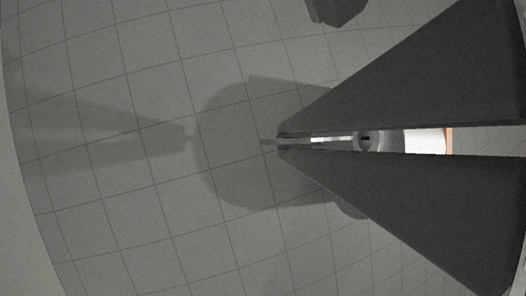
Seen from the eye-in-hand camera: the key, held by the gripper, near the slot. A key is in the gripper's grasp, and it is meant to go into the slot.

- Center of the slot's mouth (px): [365, 138]
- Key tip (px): [355, 137]
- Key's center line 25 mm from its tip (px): [316, 139]
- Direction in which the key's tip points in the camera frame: [0.99, -0.05, 0.14]
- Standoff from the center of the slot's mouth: 3.5 mm
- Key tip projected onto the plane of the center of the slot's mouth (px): [360, 137]
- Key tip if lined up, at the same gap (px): [360, 138]
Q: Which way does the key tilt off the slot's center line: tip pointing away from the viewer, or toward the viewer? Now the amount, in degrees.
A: 0.8° toward
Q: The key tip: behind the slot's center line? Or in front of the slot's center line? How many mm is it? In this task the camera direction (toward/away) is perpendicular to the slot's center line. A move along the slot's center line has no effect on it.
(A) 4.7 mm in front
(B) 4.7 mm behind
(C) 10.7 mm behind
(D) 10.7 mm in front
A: B
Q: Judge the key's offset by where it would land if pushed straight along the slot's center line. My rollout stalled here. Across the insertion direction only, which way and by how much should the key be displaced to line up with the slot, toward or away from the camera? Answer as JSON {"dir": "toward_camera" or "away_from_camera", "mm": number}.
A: {"dir": "toward_camera", "mm": 4.7}
